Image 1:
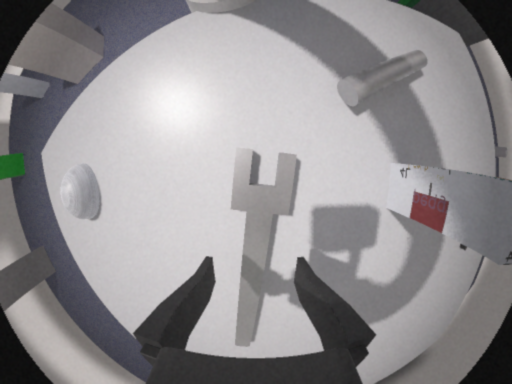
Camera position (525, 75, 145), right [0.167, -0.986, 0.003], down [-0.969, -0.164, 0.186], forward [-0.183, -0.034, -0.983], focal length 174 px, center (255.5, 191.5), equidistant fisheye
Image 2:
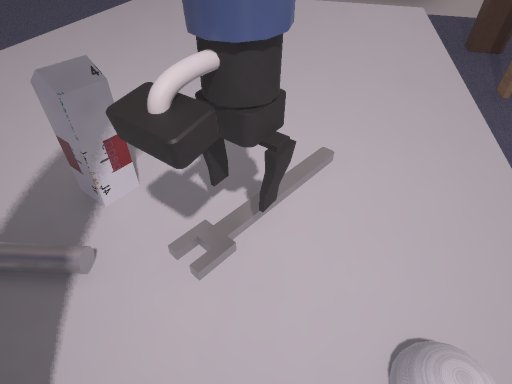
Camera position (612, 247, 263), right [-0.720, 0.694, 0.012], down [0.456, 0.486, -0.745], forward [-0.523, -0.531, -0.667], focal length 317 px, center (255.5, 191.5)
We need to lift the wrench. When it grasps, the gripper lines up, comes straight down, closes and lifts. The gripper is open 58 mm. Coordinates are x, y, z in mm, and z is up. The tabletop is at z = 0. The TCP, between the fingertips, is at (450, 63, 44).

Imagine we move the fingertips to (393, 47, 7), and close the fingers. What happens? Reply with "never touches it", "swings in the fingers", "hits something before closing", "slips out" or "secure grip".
secure grip
